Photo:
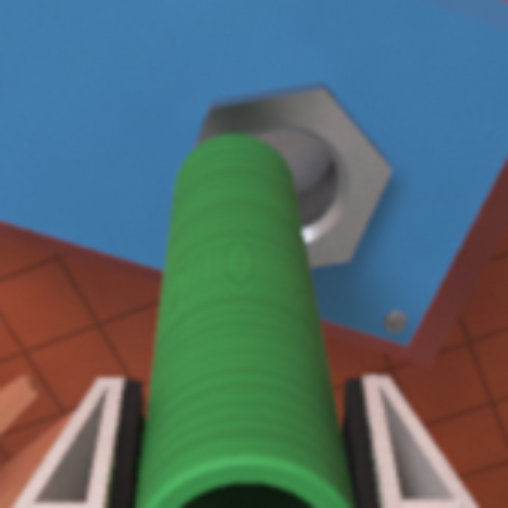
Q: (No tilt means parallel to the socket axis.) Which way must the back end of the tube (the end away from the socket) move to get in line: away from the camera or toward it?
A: Away from the camera
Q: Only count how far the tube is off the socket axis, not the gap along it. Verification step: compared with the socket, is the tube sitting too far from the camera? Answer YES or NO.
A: NO
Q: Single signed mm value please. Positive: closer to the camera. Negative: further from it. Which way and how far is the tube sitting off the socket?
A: 8.9
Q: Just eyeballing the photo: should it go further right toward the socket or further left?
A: It should go further right.
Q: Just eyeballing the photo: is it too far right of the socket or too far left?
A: It's too far left.
